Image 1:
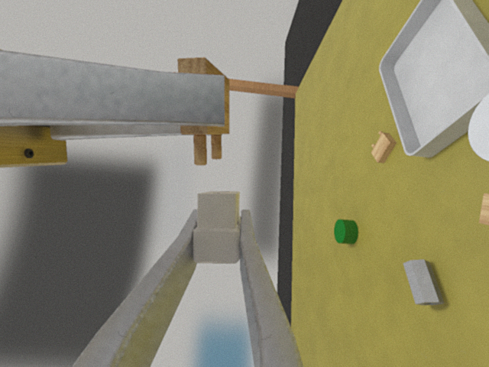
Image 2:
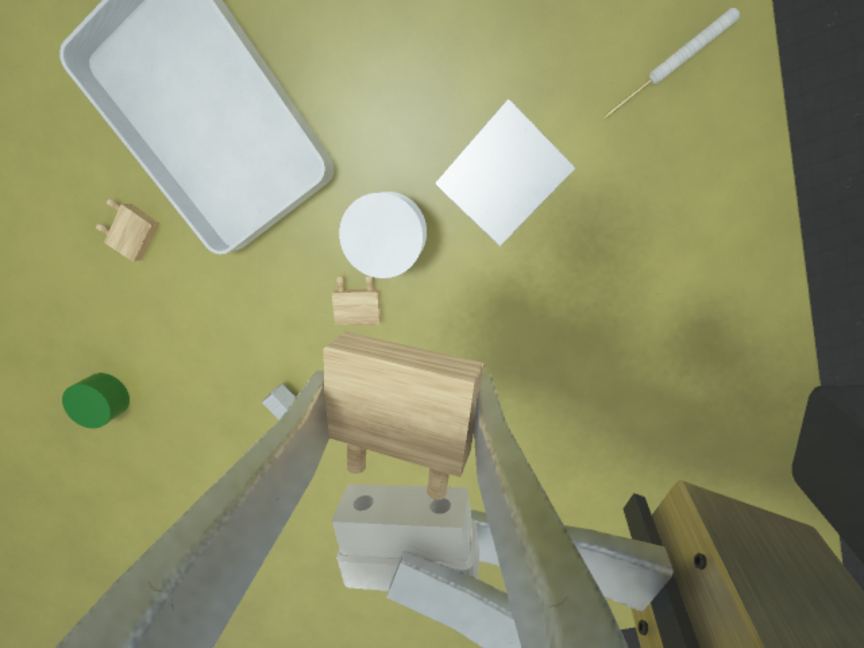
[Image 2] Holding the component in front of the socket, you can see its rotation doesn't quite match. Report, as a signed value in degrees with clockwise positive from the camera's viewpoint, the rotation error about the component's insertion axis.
+9 degrees
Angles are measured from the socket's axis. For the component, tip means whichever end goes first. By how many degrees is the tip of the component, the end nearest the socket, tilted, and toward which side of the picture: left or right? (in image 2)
11° to the left
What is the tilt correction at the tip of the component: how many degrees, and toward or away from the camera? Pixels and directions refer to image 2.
4° toward the camera
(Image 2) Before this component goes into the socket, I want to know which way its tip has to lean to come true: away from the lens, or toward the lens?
Toward the lens
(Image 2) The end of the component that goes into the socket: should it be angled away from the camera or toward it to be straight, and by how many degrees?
Toward the camera, 4°
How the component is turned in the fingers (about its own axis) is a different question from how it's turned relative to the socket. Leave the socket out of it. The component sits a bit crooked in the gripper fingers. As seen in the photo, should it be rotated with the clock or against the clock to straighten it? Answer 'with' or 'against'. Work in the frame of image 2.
against
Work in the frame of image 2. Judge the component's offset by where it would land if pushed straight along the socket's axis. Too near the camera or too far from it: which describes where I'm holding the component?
Too near the camera.
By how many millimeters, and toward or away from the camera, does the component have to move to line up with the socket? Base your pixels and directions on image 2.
6.2 mm away from the camera.
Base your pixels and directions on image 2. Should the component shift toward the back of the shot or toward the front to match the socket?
Toward the back
